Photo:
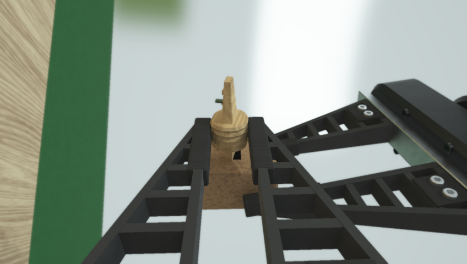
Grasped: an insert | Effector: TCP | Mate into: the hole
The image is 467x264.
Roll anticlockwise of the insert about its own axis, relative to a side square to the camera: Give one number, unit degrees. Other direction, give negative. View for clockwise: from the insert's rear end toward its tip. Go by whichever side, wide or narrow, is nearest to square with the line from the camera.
-12

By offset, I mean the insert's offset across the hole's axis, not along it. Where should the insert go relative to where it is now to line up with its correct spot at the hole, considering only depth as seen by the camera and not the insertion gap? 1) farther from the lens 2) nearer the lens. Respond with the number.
1

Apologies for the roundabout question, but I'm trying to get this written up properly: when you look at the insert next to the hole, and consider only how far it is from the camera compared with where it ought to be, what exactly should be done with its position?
Move it farther from the camera

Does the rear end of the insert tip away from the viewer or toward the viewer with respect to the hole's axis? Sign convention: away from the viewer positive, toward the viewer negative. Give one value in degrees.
0

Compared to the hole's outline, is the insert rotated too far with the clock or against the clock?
with

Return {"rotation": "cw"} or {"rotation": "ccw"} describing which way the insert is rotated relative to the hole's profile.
{"rotation": "cw"}

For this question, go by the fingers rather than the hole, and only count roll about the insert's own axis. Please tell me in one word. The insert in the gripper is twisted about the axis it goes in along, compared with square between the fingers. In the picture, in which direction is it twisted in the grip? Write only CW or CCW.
CW

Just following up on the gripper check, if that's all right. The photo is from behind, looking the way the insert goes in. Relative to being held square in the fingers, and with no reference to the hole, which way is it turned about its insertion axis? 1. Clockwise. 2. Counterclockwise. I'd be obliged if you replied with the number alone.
1
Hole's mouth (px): (236, 153)
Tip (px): (230, 156)
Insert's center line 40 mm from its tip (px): (228, 81)
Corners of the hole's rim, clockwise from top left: (231, 147), (240, 147), (241, 159), (232, 159)
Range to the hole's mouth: 15.3 cm
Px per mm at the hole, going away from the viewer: 1.2
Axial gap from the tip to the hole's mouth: 0.2 mm
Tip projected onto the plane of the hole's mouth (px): (230, 157)
